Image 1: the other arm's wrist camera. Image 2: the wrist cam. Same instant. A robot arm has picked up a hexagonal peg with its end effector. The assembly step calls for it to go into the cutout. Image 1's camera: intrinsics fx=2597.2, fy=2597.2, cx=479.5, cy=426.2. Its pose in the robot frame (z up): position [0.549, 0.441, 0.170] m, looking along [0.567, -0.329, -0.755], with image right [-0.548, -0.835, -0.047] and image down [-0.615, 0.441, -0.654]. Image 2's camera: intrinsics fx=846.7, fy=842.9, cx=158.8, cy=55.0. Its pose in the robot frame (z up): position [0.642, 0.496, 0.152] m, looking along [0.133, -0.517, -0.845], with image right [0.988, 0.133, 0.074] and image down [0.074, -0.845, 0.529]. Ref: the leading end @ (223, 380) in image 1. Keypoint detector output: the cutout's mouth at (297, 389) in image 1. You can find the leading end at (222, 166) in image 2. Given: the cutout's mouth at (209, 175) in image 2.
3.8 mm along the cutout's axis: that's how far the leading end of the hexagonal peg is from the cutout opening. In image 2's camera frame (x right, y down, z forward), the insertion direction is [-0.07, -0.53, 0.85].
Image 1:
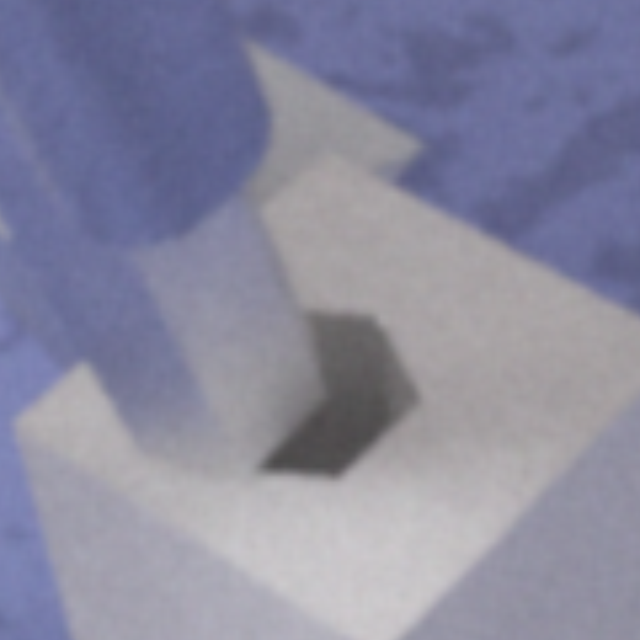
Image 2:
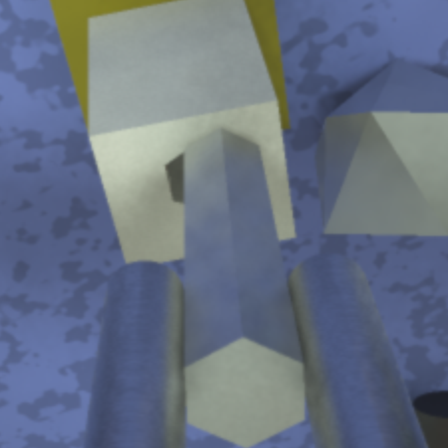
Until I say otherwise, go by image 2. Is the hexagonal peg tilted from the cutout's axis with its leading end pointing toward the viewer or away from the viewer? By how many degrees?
away, 14.4 degrees
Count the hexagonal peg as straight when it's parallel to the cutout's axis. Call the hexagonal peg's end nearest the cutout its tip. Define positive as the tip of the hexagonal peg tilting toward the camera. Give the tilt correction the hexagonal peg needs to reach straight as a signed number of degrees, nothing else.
14.4
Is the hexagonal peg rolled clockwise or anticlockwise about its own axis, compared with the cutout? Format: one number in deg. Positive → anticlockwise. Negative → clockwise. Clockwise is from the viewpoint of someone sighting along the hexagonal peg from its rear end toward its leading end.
-7.2
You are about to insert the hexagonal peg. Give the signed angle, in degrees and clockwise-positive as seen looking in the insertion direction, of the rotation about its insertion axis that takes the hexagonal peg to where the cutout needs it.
-7.2°
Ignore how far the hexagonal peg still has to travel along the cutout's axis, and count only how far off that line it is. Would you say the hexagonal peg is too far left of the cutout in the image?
No
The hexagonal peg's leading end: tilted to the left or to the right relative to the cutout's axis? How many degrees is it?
right, 3.0 degrees
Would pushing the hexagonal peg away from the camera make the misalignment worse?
No
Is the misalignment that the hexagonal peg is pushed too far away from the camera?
No
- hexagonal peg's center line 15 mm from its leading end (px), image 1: (173, 284)
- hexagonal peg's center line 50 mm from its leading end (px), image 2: (237, 314)
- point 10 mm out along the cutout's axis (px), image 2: (216, 207)
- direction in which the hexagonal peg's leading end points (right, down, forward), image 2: [0.03, -0.32, 0.95]
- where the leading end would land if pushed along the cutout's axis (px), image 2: (219, 155)
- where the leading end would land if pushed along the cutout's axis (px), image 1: (229, 412)
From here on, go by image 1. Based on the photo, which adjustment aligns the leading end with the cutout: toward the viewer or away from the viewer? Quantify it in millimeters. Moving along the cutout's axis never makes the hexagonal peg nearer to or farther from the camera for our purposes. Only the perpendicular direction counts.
away, 1 mm
